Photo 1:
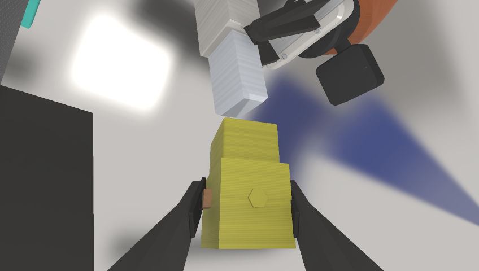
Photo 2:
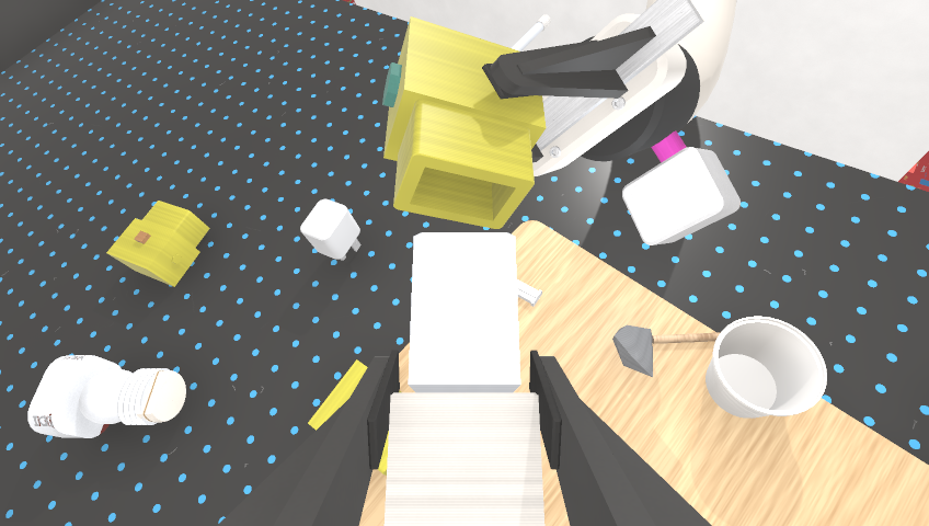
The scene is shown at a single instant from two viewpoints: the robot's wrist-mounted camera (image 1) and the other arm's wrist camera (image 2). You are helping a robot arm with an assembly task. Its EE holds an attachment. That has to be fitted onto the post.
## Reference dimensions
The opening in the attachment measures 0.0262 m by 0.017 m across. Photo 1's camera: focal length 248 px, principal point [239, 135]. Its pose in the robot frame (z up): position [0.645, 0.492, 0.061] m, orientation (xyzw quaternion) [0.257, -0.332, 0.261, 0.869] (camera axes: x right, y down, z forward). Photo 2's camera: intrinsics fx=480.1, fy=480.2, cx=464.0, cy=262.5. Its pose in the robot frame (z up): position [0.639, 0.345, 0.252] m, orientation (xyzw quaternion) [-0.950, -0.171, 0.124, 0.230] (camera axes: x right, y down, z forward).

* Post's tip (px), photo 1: [241, 109]
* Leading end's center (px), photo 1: [240, 135]
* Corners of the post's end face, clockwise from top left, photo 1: [220, 115], [244, 98], [263, 102], [238, 118]
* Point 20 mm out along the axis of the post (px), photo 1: [247, 145]
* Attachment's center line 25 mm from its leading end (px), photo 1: [241, 184]
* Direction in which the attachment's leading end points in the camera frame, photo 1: [0.00, -0.91, 0.41]
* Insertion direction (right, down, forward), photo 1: [-0.14, -0.94, 0.31]
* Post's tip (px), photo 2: [464, 241]
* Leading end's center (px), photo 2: [461, 196]
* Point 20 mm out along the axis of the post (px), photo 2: [464, 175]
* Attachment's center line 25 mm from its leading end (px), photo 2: [461, 131]
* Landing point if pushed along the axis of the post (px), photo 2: [461, 244]
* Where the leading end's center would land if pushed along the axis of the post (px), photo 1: [236, 109]
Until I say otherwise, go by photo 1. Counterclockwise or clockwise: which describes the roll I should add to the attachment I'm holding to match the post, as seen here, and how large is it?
Clockwise, 19°.
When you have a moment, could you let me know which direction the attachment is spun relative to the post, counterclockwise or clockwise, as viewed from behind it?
Counterclockwise
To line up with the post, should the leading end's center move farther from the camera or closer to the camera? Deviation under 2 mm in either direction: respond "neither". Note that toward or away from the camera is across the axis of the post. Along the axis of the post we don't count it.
neither
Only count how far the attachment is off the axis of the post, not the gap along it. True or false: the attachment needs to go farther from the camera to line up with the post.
True
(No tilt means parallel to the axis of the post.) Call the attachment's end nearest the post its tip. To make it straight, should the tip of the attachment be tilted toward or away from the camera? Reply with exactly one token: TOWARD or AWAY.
TOWARD
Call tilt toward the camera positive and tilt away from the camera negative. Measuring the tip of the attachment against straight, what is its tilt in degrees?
-6°
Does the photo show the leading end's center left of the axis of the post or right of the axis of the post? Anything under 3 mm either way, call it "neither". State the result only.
neither
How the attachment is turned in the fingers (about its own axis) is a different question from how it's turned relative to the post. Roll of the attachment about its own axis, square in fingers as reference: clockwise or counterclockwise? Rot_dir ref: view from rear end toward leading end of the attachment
Clockwise
